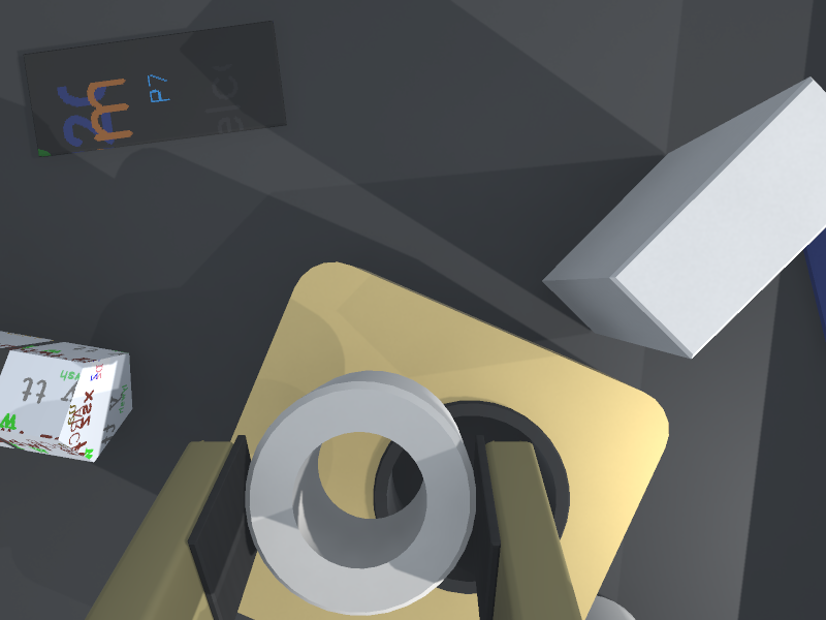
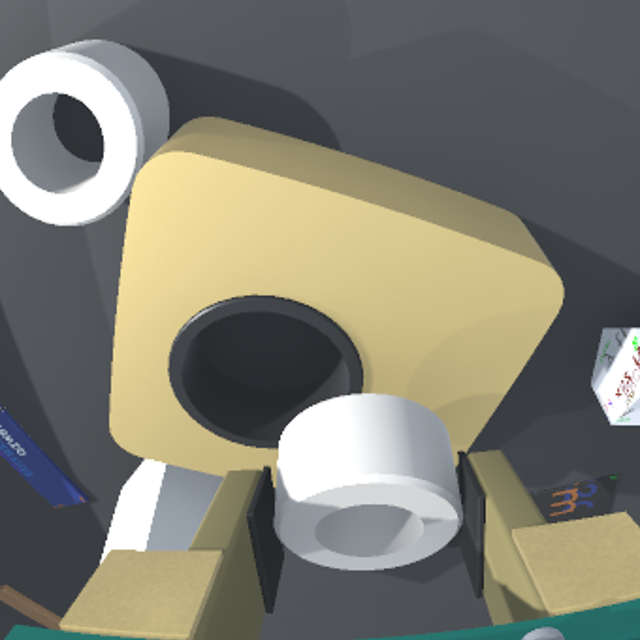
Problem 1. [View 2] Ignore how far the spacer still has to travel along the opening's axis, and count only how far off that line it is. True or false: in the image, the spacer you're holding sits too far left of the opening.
False

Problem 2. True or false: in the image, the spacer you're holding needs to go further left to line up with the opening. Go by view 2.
True

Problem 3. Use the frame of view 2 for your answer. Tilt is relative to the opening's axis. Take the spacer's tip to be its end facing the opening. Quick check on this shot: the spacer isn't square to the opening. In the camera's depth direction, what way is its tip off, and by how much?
Toward the camera, 4°

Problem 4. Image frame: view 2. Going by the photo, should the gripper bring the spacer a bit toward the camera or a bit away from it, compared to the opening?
A bit toward the camera, 8.5 mm.

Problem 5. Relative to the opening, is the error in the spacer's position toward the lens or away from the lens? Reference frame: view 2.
Away from the lens

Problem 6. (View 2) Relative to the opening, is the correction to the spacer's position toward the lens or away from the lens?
Toward the lens
